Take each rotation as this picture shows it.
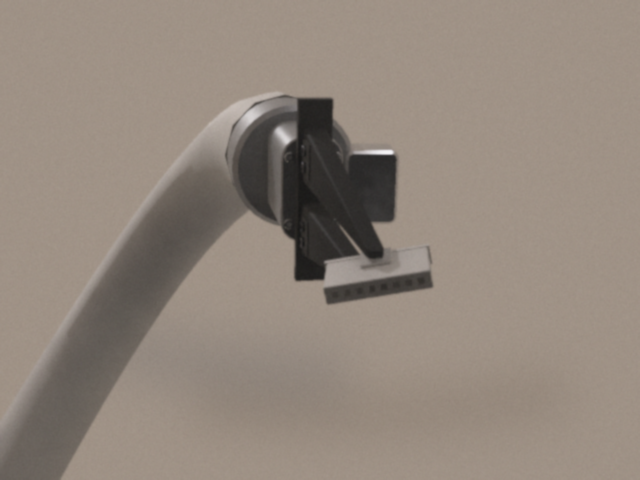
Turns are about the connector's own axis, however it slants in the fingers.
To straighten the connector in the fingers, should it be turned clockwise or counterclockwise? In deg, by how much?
clockwise, 13 degrees
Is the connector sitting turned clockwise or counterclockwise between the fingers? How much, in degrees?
counterclockwise, 13 degrees
